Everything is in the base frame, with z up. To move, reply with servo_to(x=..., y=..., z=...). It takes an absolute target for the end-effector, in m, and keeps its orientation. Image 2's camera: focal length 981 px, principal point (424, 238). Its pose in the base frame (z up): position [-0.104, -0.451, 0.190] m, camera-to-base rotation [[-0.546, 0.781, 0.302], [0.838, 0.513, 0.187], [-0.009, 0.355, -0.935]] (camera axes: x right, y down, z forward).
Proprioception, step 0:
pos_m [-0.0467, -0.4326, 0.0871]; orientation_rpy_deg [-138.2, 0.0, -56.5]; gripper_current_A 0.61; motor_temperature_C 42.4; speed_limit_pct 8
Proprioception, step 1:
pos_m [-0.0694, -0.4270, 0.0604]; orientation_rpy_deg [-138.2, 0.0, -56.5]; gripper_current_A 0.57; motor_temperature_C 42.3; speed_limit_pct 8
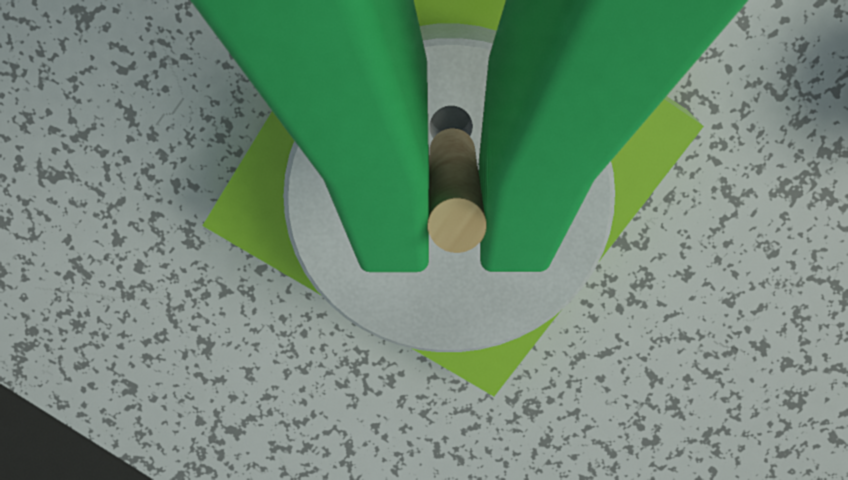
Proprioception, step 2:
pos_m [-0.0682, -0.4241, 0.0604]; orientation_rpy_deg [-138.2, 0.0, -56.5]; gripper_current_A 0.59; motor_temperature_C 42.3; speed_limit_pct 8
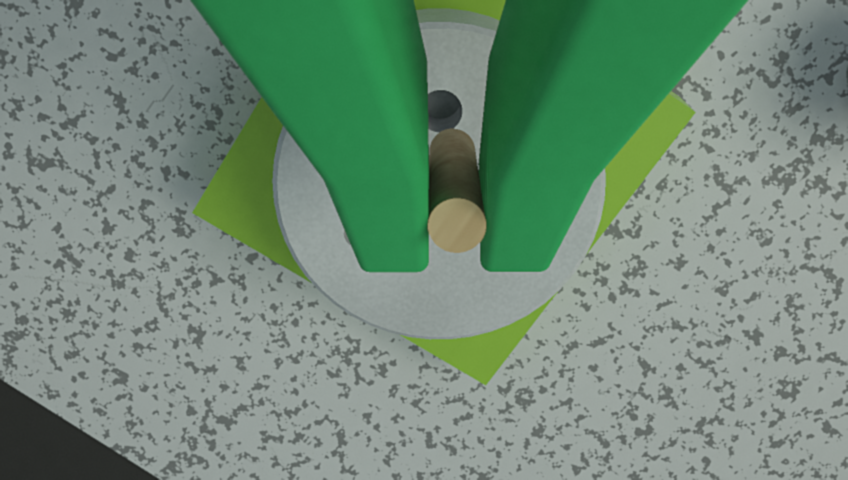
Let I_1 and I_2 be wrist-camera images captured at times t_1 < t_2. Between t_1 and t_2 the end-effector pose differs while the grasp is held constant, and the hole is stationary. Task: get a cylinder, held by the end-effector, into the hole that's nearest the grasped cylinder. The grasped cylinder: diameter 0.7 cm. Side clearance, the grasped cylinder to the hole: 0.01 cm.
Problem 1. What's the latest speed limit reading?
8%

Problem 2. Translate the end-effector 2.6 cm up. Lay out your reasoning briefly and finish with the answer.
Now at [-0.0682, -0.4241, 0.0604]
Move by [0.0000, 0.0000, 0.0260]
x: -0.0682 + 0.0000 = -0.0682
y: -0.4241 + 0.0000 = -0.4241
z: 0.0604 + 0.0260 = 0.0864
Answer: servo_to(x=-0.0682, y=-0.4241, z=0.0864)
